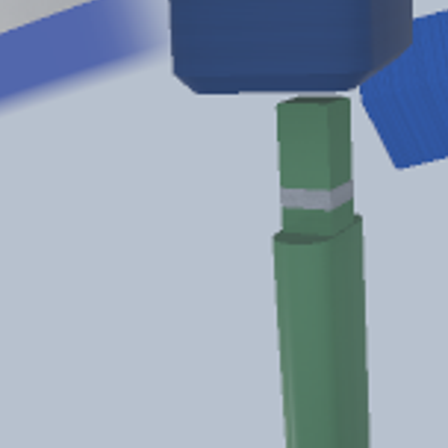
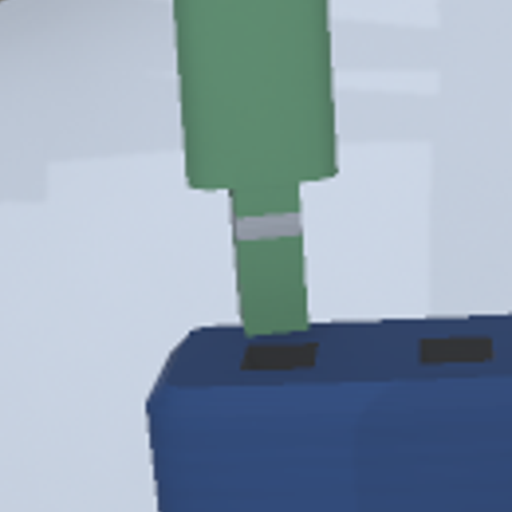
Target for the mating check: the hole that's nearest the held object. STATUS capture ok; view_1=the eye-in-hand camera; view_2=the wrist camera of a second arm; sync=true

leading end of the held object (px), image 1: [313, 99]
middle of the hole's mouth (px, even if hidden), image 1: [280, 80]
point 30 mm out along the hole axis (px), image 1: [294, 355]
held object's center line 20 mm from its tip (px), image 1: [321, 288]
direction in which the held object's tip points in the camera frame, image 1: [-0.03, -0.97, -0.24]
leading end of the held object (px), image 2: [273, 323]
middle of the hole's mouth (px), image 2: [279, 356]
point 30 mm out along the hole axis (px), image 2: [255, 10]
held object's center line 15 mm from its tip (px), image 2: [261, 158]
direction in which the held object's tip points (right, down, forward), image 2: [0.05, 0.98, 0.17]
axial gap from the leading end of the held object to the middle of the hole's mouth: 1.9 mm
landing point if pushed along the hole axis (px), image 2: [275, 343]
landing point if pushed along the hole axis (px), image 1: [312, 81]

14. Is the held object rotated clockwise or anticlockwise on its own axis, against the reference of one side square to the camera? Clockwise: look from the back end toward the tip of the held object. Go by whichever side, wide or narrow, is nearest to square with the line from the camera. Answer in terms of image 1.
anticlockwise

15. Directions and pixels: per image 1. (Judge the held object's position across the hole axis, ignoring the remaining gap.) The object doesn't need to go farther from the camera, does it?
Yes, it does.

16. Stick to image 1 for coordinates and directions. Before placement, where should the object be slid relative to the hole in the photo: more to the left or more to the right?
It should be slid more to the left.

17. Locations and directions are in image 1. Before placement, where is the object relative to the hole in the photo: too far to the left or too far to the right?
It's too far to the right.

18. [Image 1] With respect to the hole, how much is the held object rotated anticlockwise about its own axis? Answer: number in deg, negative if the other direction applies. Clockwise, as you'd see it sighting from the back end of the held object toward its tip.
12.9
